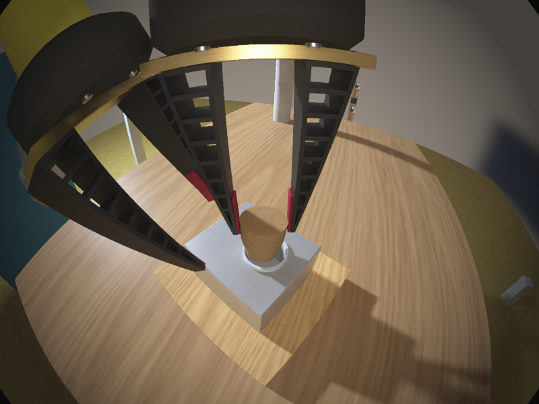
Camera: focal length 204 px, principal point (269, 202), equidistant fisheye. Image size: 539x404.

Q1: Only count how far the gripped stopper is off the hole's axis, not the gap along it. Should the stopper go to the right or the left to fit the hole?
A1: It should go to the right.
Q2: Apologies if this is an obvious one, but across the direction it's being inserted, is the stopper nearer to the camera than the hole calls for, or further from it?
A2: nearer
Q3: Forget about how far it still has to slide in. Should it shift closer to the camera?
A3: No
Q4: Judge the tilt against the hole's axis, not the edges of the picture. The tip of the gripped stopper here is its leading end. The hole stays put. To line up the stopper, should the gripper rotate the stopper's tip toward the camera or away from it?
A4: Rotate the tip 8° away from the camera.
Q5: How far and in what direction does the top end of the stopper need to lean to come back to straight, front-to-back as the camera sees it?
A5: 8° toward the camera
